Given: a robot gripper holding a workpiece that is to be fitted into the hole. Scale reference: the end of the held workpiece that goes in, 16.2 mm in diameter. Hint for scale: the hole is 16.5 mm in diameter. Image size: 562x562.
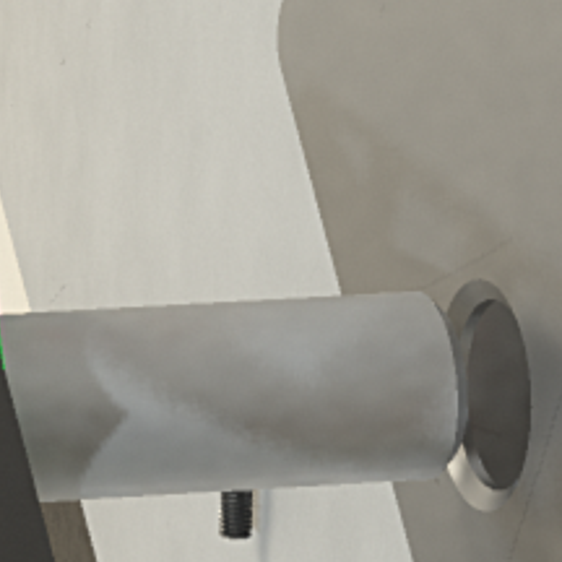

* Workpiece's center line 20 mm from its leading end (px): (207, 397)
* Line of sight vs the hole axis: 67.0°
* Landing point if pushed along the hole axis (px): (478, 383)
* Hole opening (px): (479, 394)
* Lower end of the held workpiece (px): (437, 383)

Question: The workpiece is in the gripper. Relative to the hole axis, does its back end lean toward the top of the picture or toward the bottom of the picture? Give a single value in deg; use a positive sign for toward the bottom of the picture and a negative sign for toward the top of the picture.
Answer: 2.4

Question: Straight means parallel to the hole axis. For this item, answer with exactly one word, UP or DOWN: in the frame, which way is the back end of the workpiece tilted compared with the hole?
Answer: DOWN
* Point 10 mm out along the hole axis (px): (366, 396)

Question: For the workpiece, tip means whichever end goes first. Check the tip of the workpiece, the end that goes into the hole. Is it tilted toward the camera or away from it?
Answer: Toward the camera

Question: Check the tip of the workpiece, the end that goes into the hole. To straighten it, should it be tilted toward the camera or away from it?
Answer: Away from it

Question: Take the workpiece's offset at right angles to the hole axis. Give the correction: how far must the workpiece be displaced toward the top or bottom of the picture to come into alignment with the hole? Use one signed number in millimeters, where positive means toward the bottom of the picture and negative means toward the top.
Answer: +1.0 mm

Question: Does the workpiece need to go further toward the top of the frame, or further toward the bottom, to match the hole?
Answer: Further toward the bottom
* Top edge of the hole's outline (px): (476, 299)
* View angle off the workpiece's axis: 70.0°
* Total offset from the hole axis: 1.0 mm
